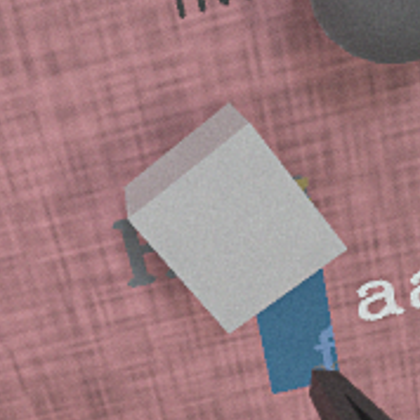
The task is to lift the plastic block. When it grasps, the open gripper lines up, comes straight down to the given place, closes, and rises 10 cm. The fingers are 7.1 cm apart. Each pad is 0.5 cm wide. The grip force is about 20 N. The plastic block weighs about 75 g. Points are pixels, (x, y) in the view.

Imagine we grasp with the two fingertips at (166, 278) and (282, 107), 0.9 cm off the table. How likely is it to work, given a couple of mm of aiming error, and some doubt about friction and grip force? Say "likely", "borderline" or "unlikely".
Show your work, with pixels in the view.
Way in: clear.
The fingers overlap it by 2.6 cm from their tips.
Width at the pads: 5.0 cm
Once gripped, the pads press on it about 20° from head-on.
Weight: about 75 g
Center of mass: (228, 216), 0.3 cm horizontally from the middle of where it's gripped
The pads can hold that.
Answer: likely
